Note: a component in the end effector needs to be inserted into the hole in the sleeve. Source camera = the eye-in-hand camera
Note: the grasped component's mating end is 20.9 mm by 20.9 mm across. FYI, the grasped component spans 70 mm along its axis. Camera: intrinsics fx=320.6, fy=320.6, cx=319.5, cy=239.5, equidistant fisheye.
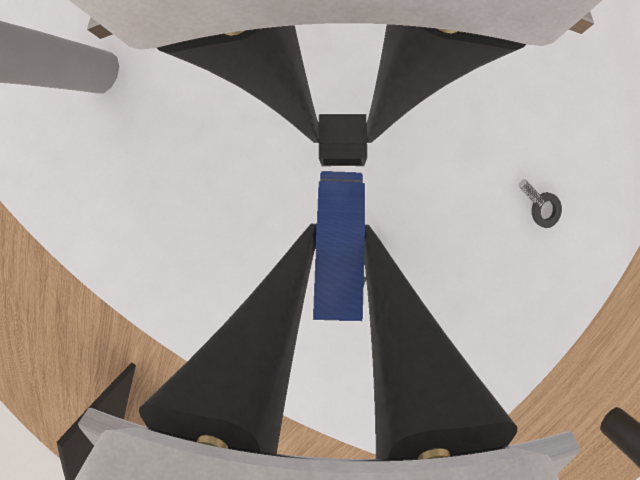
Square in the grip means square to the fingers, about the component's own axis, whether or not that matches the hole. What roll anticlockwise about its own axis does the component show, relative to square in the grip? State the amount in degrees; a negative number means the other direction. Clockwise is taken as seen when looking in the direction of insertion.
-3

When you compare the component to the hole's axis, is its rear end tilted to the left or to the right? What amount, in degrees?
left, 1°

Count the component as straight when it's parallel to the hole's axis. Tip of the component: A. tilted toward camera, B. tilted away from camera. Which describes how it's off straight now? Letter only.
B

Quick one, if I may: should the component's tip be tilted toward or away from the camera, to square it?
Toward

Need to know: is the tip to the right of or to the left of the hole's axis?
left

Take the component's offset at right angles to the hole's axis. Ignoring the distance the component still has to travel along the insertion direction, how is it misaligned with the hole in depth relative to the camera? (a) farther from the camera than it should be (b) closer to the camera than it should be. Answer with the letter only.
b

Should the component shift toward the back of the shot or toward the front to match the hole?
Toward the back

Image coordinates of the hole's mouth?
(342, 162)

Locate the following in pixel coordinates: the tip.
(340, 179)

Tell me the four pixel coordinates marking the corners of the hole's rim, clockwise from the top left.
(322, 158), (363, 158), (361, 165), (324, 165)

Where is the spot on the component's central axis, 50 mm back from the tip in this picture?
(338, 276)

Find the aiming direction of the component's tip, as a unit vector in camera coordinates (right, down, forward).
[0.04, -0.98, 0.18]

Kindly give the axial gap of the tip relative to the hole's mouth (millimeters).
11 mm

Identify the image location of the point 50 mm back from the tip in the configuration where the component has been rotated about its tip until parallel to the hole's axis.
(340, 275)

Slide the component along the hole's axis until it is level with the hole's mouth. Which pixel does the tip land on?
(340, 158)
